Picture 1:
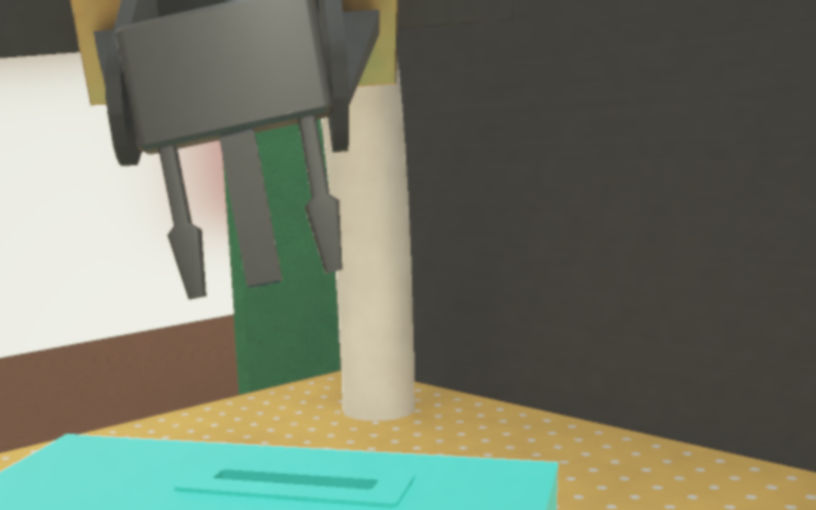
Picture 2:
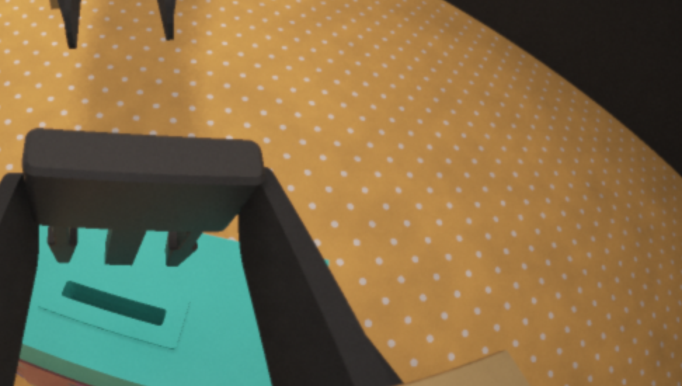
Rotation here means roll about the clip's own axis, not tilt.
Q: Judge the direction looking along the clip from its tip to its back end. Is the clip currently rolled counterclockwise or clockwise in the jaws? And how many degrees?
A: Counterclockwise, 1°
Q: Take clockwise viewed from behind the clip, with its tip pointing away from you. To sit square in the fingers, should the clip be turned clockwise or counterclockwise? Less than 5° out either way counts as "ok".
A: ok
